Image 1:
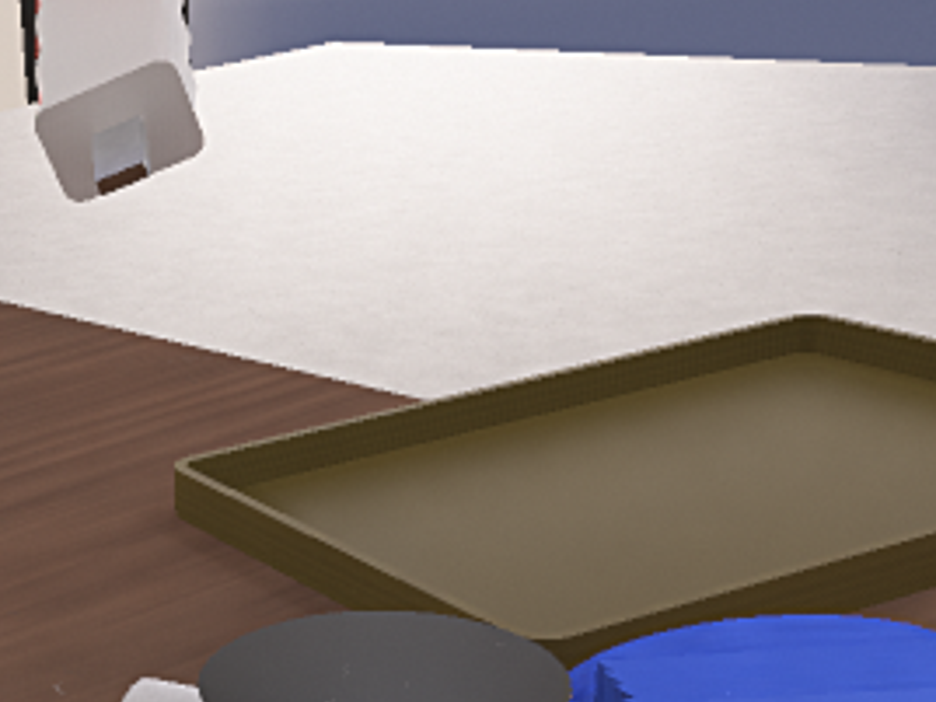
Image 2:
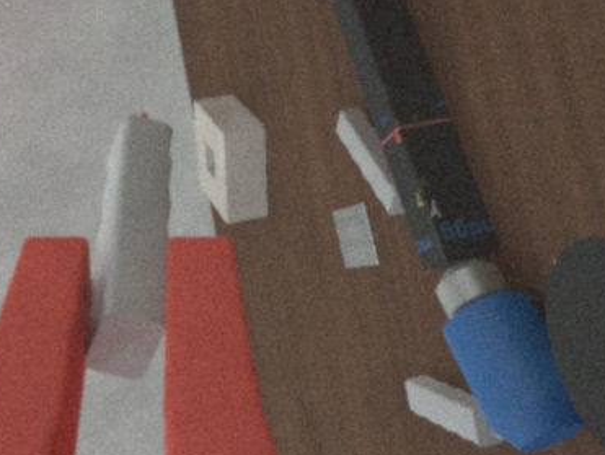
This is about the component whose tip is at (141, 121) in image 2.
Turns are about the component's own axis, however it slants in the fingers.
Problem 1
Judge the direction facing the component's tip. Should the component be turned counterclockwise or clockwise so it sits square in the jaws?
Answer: clockwise
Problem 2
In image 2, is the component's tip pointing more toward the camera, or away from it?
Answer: away
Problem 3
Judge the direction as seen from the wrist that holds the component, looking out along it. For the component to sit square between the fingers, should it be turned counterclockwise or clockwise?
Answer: counterclockwise
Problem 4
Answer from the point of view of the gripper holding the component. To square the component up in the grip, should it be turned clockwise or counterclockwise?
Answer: counterclockwise
